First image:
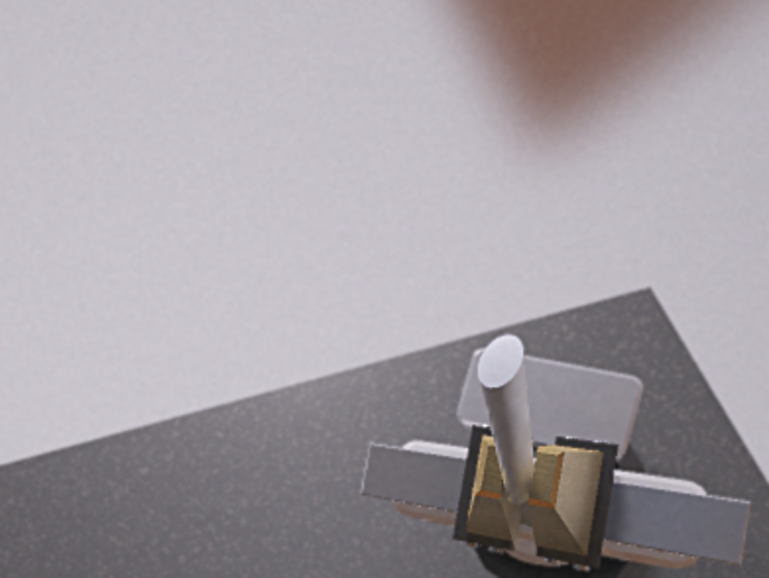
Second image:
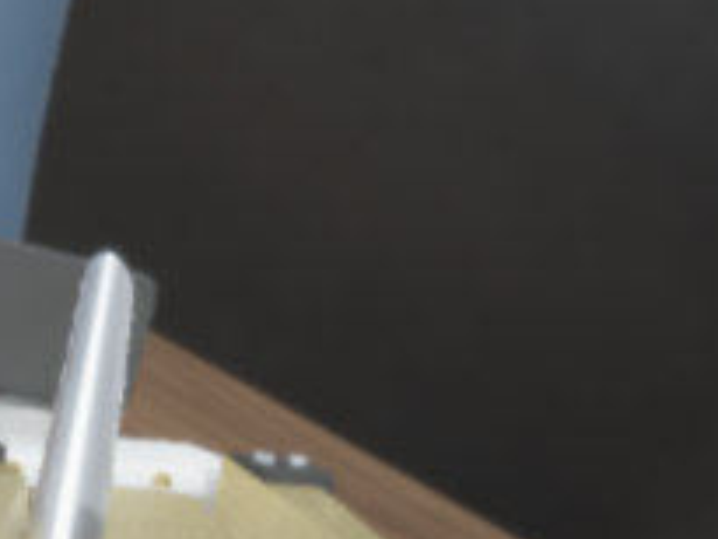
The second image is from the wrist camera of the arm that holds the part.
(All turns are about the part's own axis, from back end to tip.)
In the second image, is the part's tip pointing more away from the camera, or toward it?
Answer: away

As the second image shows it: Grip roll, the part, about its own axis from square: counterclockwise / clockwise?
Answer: counterclockwise
